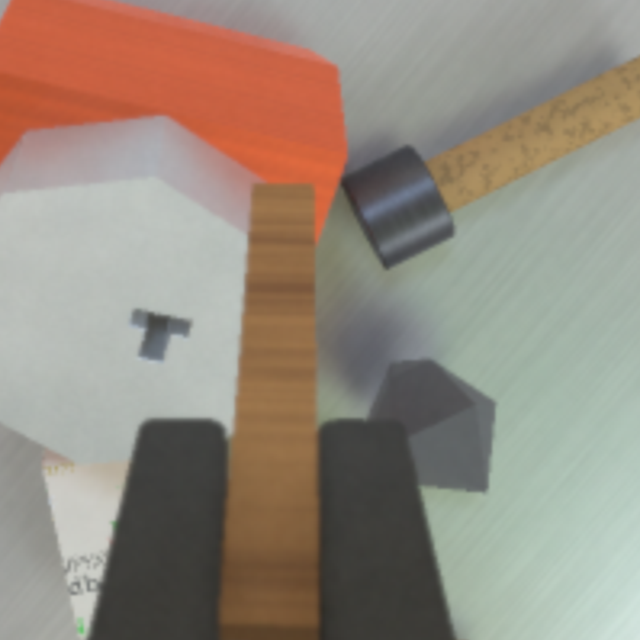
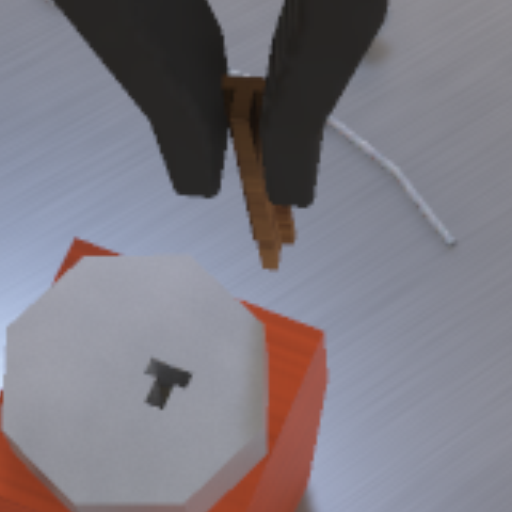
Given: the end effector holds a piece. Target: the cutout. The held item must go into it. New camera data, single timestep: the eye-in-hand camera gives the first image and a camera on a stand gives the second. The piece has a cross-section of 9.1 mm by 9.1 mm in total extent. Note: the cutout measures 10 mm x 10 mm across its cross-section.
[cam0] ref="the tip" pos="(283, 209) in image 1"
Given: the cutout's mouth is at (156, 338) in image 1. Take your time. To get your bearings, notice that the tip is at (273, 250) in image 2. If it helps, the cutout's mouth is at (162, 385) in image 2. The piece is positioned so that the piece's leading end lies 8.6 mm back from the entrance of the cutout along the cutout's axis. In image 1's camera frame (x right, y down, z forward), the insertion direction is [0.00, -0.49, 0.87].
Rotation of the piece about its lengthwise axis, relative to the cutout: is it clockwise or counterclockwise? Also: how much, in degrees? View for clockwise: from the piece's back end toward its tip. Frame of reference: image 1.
counterclockwise, 15 degrees
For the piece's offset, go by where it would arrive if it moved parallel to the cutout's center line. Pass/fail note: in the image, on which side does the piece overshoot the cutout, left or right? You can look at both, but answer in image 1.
Right
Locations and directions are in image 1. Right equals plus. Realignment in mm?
-18 mm
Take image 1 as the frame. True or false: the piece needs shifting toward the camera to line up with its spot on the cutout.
False
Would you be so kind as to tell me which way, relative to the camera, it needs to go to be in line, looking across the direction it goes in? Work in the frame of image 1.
Away from the camera
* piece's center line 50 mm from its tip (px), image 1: (275, 452)
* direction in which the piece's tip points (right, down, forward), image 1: [0.03, -0.48, 0.88]
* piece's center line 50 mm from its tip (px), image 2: (254, 155)
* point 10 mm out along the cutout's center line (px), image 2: (158, 371)
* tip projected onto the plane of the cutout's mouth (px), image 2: (274, 265)
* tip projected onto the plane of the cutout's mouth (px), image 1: (282, 178)
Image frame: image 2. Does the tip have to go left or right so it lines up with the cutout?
left
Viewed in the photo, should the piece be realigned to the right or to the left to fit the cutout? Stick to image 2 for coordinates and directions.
Left
